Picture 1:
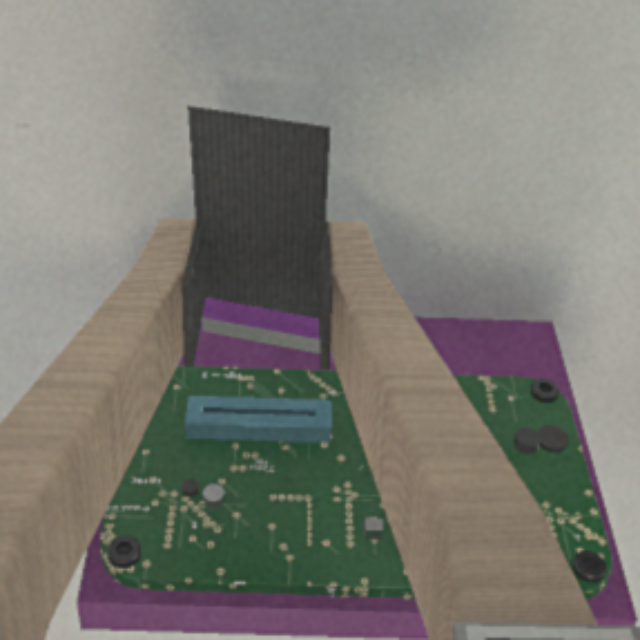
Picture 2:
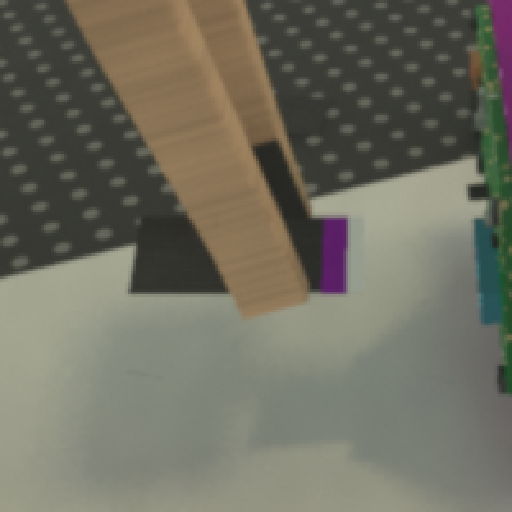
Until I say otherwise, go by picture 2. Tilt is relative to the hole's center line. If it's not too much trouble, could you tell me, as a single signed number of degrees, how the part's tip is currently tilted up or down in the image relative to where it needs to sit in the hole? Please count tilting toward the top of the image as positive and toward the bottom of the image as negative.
-4°
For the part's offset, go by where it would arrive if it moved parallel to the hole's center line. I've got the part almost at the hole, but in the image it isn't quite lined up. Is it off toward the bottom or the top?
top
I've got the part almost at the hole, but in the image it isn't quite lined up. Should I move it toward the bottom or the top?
bottom
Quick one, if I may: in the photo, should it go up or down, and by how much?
Down, 5.6 mm
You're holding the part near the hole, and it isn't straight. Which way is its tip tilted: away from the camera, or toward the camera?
away
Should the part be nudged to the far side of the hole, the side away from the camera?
Yes
